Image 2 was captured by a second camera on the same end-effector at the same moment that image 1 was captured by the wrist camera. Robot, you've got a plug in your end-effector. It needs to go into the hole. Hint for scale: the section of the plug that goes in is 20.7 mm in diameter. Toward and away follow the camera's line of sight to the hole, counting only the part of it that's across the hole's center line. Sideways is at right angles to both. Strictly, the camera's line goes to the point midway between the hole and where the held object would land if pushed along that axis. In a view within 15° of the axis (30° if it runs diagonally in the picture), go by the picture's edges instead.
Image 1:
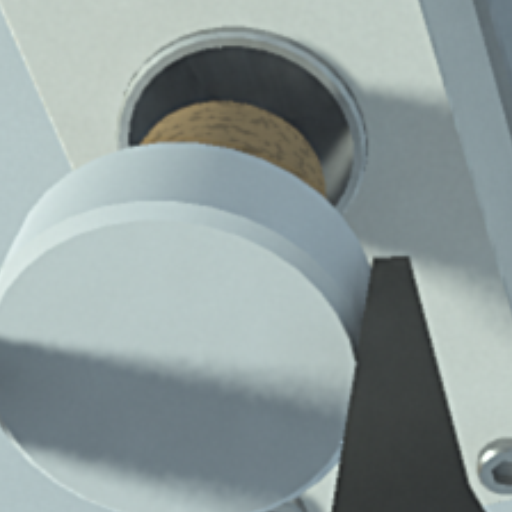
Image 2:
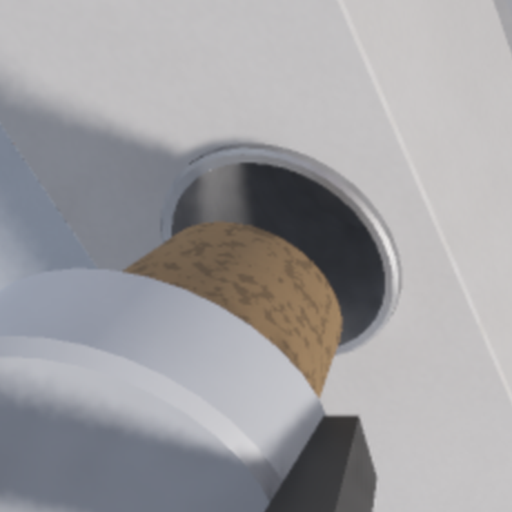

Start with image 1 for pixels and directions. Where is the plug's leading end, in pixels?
(229, 188)
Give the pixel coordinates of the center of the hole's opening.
(241, 149)
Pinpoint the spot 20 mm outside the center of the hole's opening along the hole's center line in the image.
(211, 254)
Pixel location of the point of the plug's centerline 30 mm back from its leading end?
(175, 376)
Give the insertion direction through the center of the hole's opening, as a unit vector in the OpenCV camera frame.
[-0.06, -0.51, 0.86]
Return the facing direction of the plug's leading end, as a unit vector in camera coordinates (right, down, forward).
[-0.06, -0.51, 0.86]
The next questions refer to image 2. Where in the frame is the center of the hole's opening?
(280, 262)
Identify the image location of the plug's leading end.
(249, 305)
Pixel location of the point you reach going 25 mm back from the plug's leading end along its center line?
(127, 466)
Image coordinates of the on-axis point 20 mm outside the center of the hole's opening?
(198, 369)
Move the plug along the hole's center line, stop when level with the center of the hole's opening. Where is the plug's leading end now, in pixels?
(280, 264)
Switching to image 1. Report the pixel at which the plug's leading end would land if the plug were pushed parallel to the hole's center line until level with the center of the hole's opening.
(241, 147)
